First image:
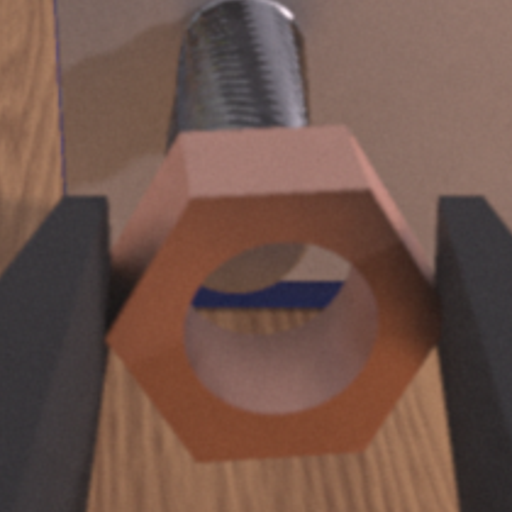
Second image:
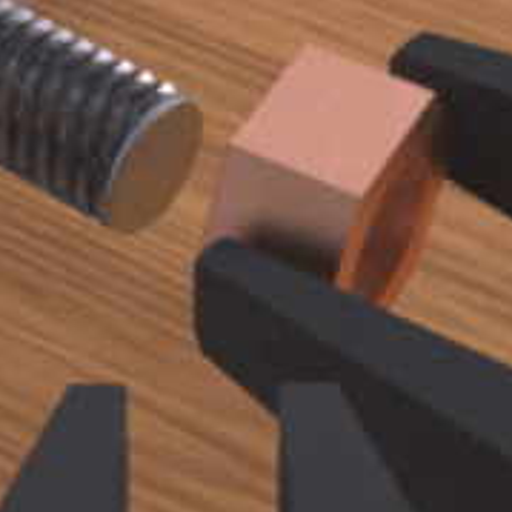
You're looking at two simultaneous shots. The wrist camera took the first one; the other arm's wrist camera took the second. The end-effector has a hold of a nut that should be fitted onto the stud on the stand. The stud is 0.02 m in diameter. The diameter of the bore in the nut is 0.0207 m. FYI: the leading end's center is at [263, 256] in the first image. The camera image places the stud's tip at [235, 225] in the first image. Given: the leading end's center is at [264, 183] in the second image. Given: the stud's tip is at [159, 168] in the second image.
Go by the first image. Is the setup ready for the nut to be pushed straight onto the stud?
Not yet. Tilt the nut's tail end 7° left, pivoting on its leading end. Move the nut 3 mm left and 3 mm to the far side. Then guide it straight on.
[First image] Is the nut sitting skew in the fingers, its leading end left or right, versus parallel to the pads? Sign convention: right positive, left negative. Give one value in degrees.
-7
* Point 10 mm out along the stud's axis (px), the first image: [233, 263]
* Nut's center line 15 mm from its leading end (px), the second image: [375, 229]
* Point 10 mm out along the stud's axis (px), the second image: [224, 204]
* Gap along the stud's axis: 13 mm
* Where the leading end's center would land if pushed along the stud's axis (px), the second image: [176, 135]
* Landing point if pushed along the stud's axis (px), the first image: [264, 205]
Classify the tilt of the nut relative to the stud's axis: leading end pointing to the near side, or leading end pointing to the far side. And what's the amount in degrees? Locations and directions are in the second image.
Near side, 4°
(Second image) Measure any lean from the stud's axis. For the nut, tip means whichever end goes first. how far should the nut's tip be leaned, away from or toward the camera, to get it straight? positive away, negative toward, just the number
+4°
